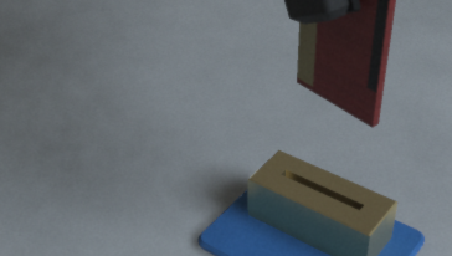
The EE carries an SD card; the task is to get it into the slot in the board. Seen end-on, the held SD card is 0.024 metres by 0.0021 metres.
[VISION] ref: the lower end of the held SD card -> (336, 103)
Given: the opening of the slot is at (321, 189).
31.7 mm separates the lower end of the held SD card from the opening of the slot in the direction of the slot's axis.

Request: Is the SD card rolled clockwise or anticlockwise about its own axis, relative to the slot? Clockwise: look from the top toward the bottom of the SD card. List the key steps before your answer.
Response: Across its bottom, its midline runs from (299, 81) to (375, 126)
Matched to the slot, that would run from (292, 86) to (382, 120)
So it's rolled about 13° clockwise
So: Clockwise
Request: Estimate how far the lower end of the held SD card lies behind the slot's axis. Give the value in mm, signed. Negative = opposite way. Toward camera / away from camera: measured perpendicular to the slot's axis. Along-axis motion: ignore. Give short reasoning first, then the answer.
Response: Bottom at (336, 103), slot at (321, 189)
Gap along the axis ≈ 31.7 mm
Pushed straight in, it lands at (327, 202)
Its miss has a component of 12.1 px toward the viewer
Scale that way ≈ 2.58 px/mm
Offset = 12.1 / 2.58 = 4.7 mm
So: -4.7
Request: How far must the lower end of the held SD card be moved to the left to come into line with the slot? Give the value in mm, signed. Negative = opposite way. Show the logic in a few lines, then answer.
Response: Bottom at (336, 103), slot at (321, 189)
Gap along the axis ≈ 31.7 mm
Pushed straight in, it lands at (327, 202)
Its miss has a component of 6.6 px to the right
Scale that way ≈ 3.82 px/mm
Offset = 6.6 / 3.82 = 1.7 mm
So: 1.7
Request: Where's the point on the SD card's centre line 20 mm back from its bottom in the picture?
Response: (343, 26)
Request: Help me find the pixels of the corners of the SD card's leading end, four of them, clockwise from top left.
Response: (296, 83), (302, 79), (378, 124), (372, 128)
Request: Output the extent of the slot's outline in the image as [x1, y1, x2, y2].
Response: [280, 169, 364, 210]
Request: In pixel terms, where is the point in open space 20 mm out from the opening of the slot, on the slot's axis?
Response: (326, 129)
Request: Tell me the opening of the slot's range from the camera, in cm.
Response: 19.6 cm
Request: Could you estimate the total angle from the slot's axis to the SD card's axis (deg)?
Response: 0 degrees
